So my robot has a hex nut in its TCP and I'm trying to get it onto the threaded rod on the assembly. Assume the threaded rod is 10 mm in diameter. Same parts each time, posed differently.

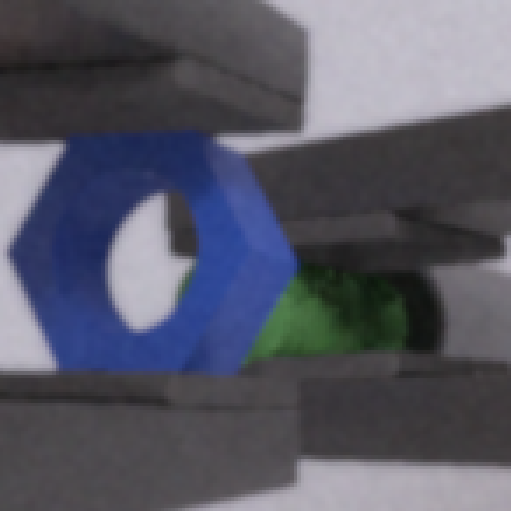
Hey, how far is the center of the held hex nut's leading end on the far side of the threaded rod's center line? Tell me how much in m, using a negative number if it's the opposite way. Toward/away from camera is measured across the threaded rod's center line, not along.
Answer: -0.0009
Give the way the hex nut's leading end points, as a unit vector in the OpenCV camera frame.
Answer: [0.44, 0.08, 0.90]
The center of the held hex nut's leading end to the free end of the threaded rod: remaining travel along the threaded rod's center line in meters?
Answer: 0.0113 m

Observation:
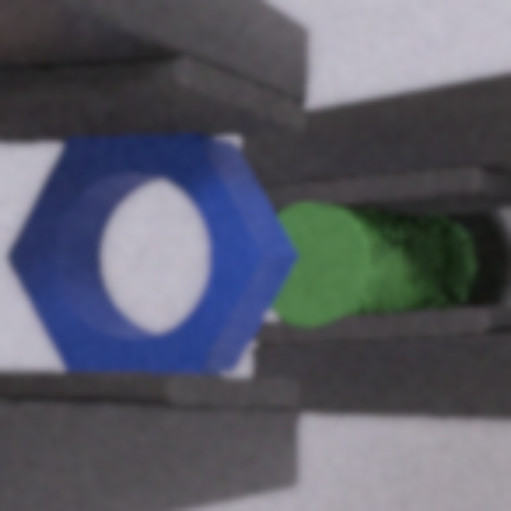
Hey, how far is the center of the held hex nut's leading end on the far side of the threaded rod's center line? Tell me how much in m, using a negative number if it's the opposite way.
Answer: 0.0054
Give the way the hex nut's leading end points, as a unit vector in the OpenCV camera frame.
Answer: [0.34, -0.05, 0.94]
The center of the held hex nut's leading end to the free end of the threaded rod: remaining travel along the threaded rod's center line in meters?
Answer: 0.0128 m
